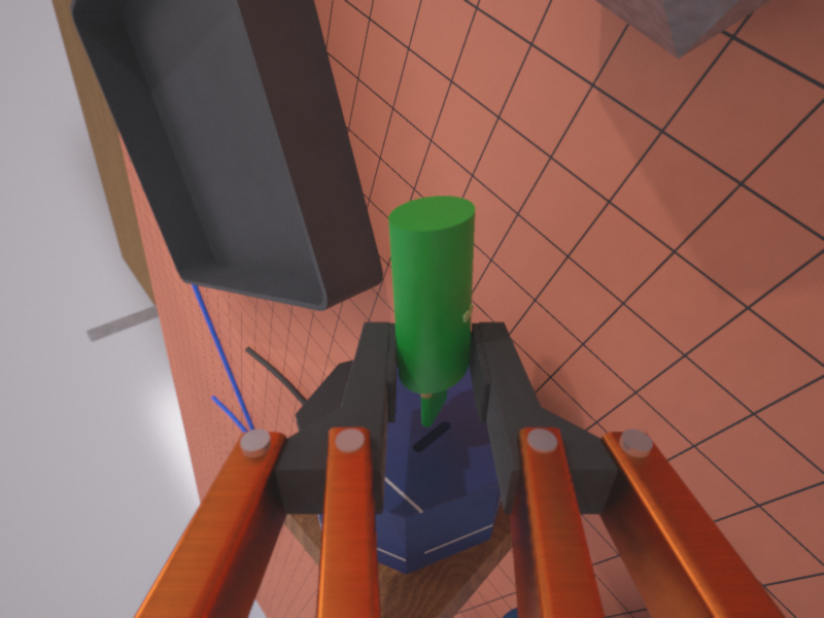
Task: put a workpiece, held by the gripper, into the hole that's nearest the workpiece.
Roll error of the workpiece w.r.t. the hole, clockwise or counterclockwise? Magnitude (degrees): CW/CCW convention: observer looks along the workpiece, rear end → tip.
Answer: Counterclockwise, 20°
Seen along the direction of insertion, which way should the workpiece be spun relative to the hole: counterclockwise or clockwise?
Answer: It should be spun clockwise.
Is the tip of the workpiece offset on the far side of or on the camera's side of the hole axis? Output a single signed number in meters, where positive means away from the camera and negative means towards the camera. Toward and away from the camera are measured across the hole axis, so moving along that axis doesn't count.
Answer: 0.003
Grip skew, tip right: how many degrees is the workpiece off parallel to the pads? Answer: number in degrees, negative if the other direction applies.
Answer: 2
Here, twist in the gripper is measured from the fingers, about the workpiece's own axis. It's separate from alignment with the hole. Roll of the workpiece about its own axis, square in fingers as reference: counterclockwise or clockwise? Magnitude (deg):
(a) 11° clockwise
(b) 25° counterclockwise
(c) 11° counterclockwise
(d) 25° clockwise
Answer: d
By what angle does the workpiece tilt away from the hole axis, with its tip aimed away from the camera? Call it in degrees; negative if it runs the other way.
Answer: -2
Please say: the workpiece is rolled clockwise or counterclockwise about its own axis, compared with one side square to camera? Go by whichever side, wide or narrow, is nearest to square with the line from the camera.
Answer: Clockwise
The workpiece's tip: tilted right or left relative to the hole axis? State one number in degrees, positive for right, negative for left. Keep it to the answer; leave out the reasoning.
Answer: 2
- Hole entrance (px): (432, 436)
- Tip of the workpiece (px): (434, 410)
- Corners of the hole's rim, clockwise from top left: (410, 447), (444, 420), (453, 425), (418, 453)
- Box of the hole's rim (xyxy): [410, 420, 453, 453]
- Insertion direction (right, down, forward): [0.01, 0.84, 0.55]
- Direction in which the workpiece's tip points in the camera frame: [0.04, 0.86, 0.51]
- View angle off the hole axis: 42°
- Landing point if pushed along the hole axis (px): (434, 427)
